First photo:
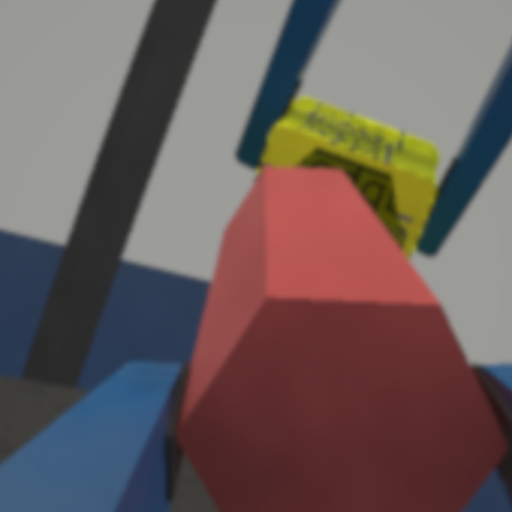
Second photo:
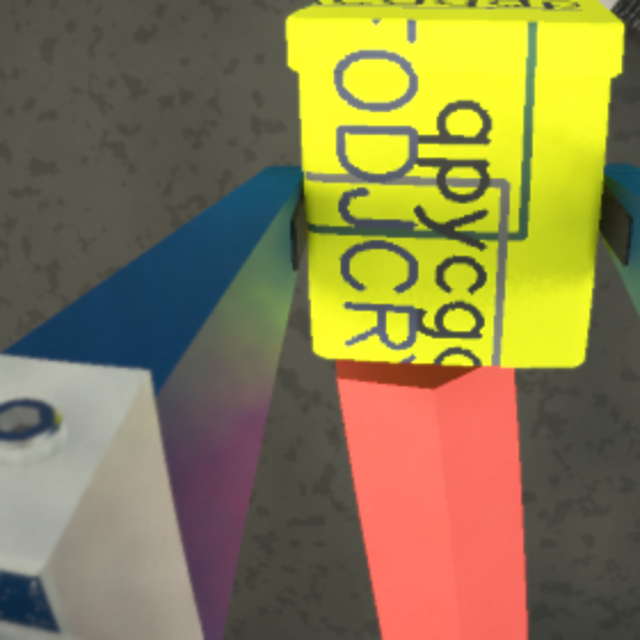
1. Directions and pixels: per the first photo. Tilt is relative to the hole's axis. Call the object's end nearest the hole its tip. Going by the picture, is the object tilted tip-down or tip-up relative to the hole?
tip-down
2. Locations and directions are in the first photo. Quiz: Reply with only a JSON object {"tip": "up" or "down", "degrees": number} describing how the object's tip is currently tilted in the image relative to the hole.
{"tip": "down", "degrees": 4}
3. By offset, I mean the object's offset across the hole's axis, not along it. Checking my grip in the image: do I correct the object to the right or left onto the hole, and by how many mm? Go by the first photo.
Right, 7 mm
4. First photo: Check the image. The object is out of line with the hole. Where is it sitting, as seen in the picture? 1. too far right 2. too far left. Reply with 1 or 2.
2
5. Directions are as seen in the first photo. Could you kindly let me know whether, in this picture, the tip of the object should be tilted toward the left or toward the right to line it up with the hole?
The tip should be tilted toward the right.
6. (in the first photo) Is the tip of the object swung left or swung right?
It's swung left.
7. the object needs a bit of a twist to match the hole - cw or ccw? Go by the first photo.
cw
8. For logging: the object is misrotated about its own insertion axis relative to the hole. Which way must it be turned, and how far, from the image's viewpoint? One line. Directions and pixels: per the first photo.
clockwise 17 degrees
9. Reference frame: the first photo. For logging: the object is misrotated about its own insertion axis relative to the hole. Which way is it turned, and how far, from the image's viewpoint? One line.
counterclockwise 17 degrees
